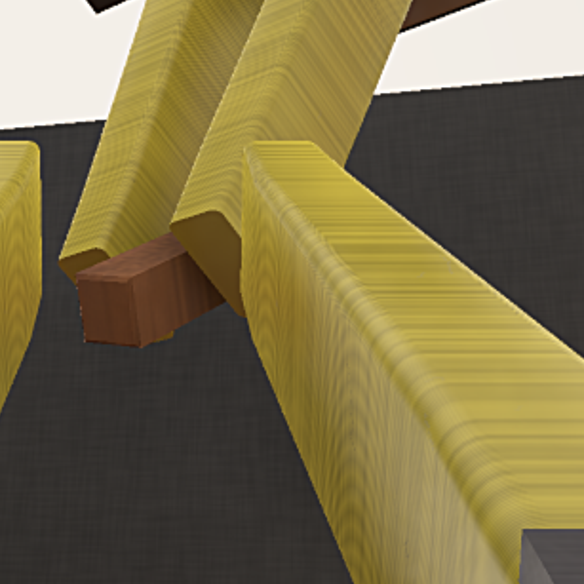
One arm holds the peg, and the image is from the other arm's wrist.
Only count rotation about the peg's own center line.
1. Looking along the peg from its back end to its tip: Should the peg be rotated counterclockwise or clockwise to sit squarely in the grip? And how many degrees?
Clockwise, 15°
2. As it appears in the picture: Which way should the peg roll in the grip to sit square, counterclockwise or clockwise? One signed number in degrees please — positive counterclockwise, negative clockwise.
+15
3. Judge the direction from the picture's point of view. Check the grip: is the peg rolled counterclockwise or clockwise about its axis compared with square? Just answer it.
Clockwise
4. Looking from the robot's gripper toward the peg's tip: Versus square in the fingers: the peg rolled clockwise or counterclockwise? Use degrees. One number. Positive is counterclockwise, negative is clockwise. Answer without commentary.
+15
